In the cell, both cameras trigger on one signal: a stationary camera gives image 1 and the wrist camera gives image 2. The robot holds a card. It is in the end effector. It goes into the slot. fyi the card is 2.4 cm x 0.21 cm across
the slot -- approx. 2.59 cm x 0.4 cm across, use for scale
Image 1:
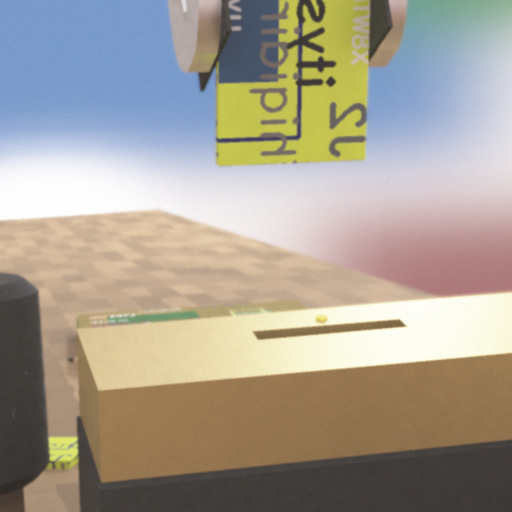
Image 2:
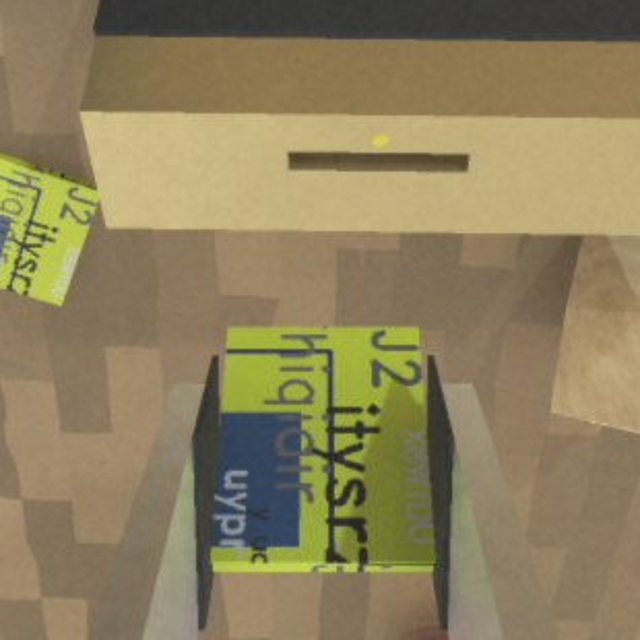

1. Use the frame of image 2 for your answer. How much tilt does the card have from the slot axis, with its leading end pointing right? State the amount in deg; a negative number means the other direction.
-1
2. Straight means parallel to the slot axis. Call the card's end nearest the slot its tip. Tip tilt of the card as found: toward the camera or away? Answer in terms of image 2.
As found, the tip is tilted 5° away from the camera.
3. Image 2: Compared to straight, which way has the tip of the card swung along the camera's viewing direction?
Away from the camera
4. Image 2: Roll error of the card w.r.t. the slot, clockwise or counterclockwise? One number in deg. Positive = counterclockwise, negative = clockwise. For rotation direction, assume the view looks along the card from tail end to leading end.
0
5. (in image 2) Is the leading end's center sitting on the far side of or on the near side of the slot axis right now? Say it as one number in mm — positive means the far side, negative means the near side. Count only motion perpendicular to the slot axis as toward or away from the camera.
-0.2
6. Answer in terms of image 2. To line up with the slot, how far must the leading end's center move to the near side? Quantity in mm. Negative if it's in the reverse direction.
-0.2
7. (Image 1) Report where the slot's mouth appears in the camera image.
(330, 329)
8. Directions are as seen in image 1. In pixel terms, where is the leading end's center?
(291, 162)
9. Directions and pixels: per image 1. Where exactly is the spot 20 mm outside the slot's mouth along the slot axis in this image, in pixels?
(333, 213)
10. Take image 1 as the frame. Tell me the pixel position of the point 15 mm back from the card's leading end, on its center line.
(292, 66)
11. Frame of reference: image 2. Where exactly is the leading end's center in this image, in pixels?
(323, 330)
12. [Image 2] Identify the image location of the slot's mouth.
(378, 162)
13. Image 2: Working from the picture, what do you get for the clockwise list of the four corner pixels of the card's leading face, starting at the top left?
(227, 325), (418, 325), (417, 336), (228, 336)
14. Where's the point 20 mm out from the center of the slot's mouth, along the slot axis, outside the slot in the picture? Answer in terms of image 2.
(380, 274)
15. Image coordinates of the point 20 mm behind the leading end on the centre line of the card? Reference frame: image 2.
(323, 469)
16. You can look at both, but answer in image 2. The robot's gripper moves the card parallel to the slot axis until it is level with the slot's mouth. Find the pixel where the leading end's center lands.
(326, 161)
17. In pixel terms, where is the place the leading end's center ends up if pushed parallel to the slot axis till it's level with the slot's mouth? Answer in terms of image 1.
(287, 332)
